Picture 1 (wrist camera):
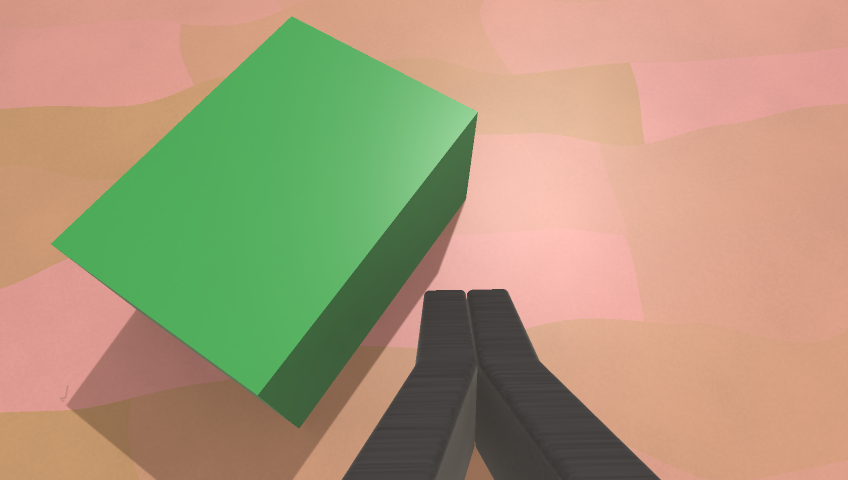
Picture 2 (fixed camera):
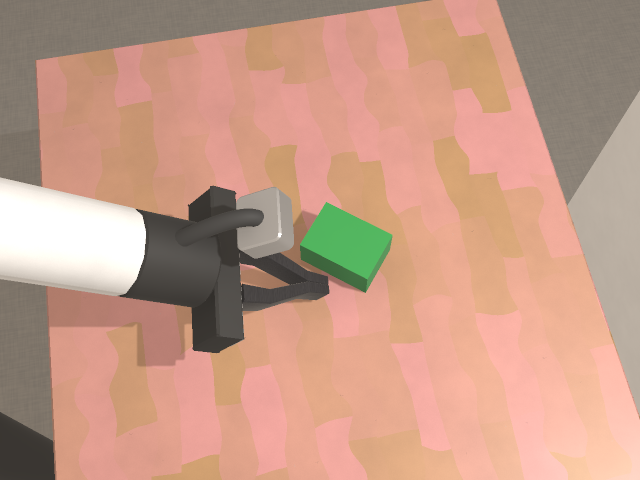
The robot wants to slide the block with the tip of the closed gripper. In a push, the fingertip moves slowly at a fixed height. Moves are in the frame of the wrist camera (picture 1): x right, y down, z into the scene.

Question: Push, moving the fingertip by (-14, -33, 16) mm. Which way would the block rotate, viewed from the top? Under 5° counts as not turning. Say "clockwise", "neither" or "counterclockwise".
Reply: counterclockwise

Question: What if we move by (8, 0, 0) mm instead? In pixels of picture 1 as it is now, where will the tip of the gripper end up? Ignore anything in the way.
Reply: (502, 332)

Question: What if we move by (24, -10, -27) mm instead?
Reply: (623, 300)
